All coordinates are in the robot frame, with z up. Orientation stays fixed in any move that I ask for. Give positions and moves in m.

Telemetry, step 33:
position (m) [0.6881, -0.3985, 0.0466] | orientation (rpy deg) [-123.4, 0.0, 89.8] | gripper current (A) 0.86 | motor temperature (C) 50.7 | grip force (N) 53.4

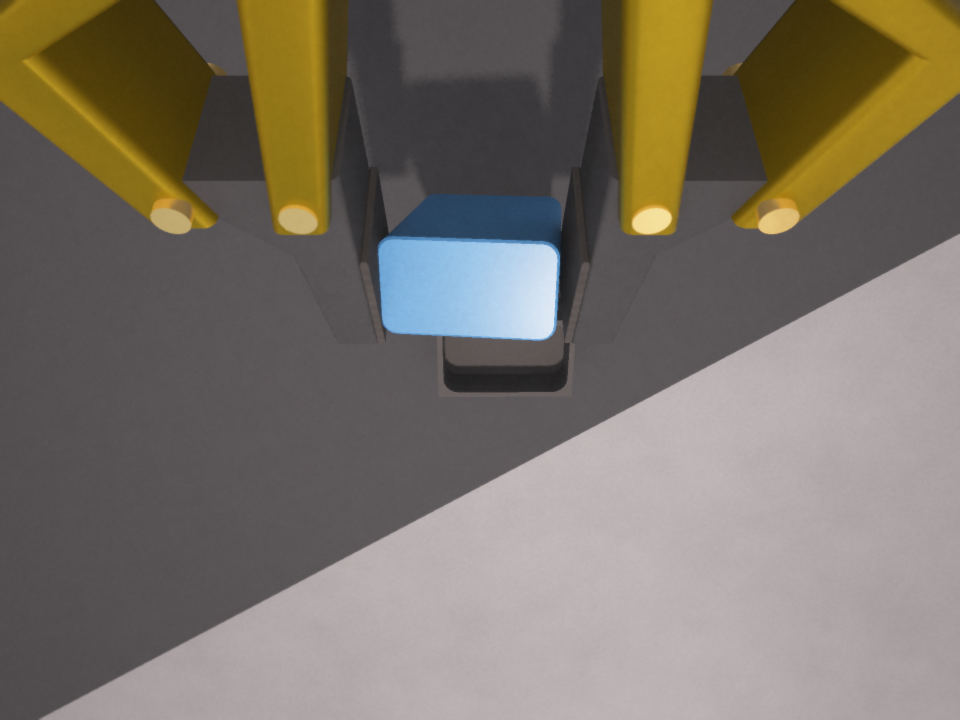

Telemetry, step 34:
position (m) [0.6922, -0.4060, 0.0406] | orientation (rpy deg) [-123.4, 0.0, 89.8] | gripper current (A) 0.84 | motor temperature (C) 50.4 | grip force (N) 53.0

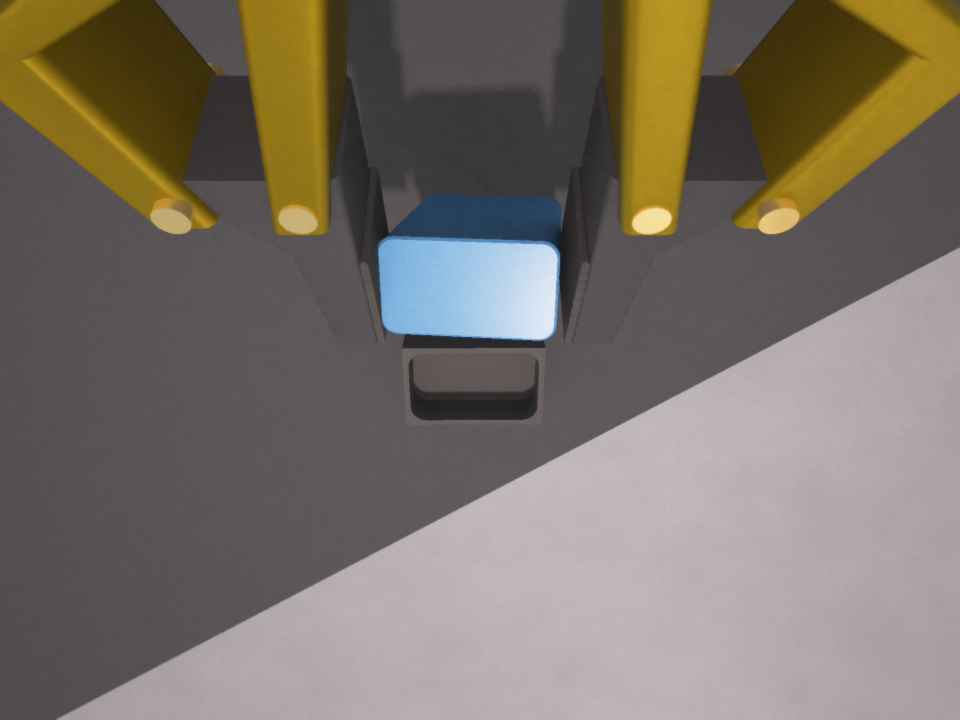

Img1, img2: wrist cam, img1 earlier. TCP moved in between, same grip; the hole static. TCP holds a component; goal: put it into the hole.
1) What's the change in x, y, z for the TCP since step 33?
[0.0041, -0.0075, -0.0060]

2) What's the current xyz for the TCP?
[0.6922, -0.4060, 0.0406]
